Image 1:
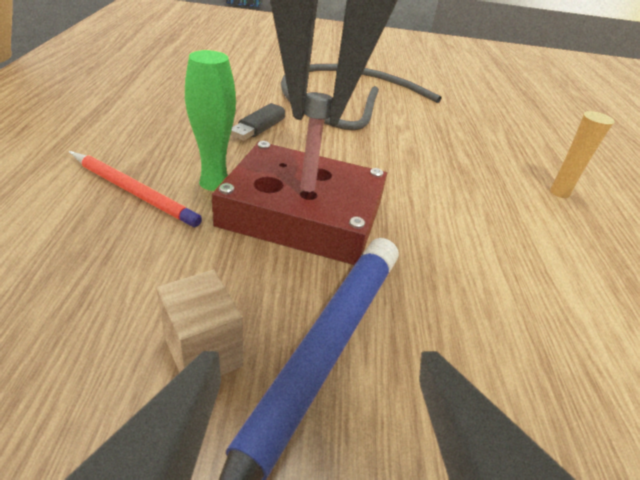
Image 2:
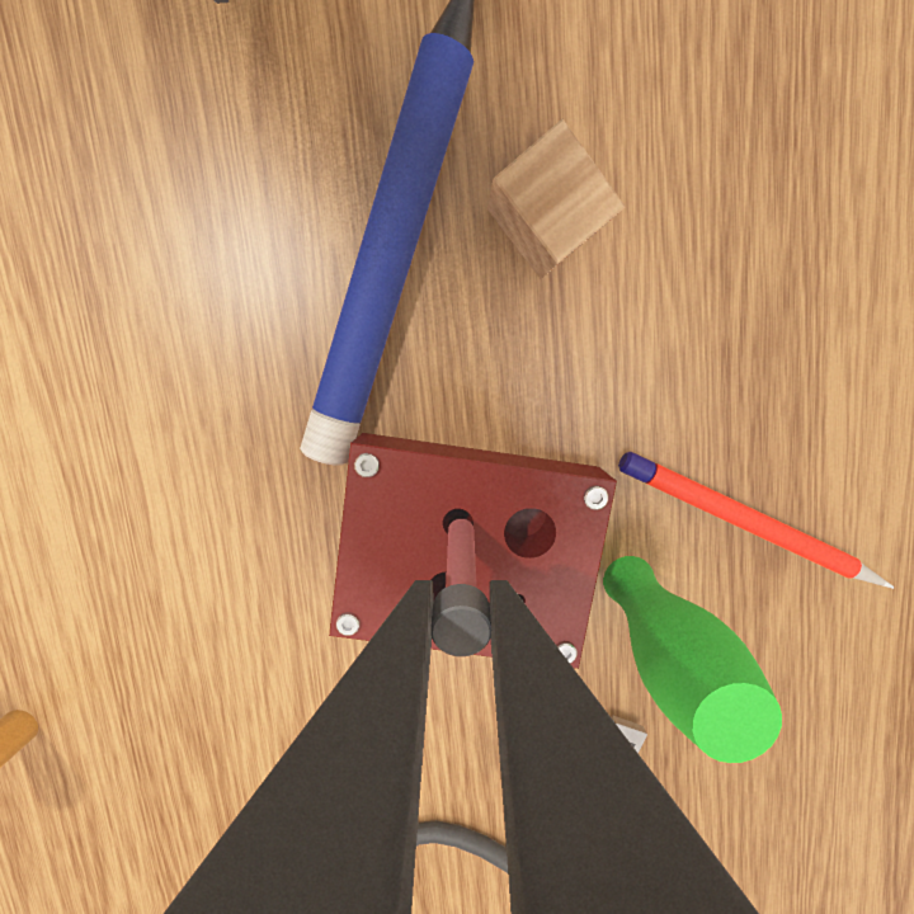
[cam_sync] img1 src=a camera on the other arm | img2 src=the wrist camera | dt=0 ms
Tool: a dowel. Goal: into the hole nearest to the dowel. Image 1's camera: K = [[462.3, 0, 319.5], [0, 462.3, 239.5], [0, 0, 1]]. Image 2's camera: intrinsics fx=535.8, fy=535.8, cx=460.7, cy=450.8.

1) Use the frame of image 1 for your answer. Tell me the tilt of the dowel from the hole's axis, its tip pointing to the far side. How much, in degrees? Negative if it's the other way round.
-8
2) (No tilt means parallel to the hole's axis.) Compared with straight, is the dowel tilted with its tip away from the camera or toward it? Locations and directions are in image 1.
It's tilted with its tip toward the camera.
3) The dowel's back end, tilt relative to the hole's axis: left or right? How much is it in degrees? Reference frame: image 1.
1 degree right
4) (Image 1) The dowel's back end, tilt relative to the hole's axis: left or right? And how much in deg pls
1 degree right
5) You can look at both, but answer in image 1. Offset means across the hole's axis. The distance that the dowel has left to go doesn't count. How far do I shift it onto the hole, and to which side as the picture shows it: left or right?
1 mm to the right
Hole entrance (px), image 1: (308, 195)
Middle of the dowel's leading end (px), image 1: (307, 189)
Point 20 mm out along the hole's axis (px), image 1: (312, 159)
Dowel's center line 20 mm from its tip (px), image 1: (312, 151)
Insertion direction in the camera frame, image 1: [-0.11, 0.77, 0.63]
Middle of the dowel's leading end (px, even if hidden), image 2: (461, 529)
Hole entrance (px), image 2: (457, 523)
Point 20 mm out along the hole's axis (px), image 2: (457, 547)
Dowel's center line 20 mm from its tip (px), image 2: (461, 566)
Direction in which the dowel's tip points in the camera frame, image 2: [0.00, -0.32, 0.95]
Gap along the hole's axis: 3 mm
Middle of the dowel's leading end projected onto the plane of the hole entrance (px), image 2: (461, 526)
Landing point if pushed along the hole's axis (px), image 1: (307, 193)
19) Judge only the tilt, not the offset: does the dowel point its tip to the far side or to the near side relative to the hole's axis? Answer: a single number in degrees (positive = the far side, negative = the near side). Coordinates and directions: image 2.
-9
